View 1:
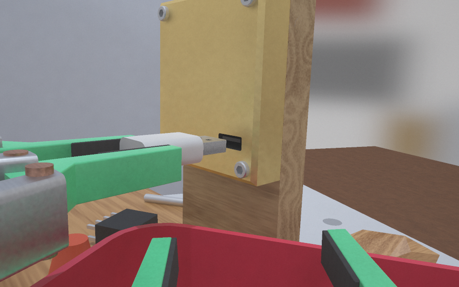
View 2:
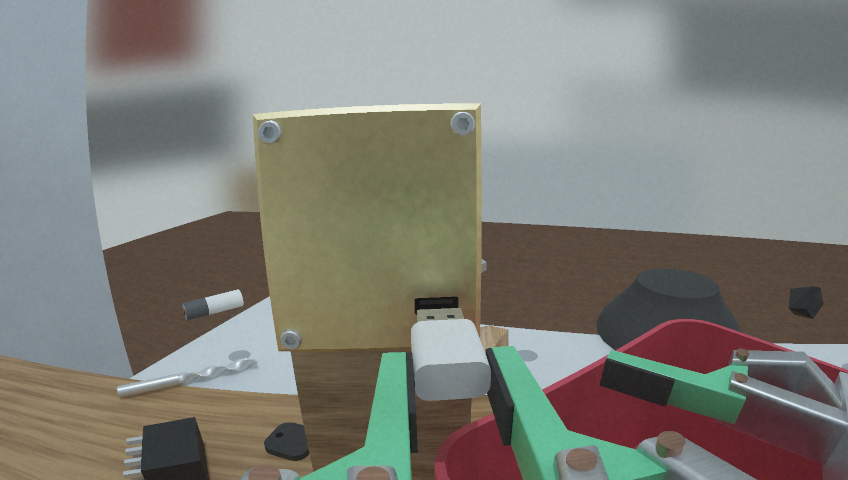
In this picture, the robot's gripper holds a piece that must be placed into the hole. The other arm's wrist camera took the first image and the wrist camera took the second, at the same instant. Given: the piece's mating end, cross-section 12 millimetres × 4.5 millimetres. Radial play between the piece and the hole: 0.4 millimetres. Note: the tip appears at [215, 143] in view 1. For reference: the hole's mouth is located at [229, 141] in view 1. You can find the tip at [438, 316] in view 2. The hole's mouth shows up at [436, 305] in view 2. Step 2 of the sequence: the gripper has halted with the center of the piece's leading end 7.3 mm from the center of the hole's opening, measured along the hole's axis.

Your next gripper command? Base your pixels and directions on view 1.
It's lined up and straight, so slide it straight in.

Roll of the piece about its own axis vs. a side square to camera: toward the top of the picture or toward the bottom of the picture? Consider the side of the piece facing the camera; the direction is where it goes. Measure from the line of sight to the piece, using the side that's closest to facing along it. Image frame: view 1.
down
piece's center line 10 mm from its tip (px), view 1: [193, 146]
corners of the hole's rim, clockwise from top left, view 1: [218, 132], [241, 137], [241, 151], [218, 146]
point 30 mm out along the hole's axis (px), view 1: [162, 150]
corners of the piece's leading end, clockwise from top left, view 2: [416, 309], [460, 307], [460, 322], [417, 324]
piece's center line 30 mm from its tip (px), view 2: [451, 372]
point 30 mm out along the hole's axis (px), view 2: [447, 356]
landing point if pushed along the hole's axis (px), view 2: [436, 305]
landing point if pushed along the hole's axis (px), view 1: [229, 141]
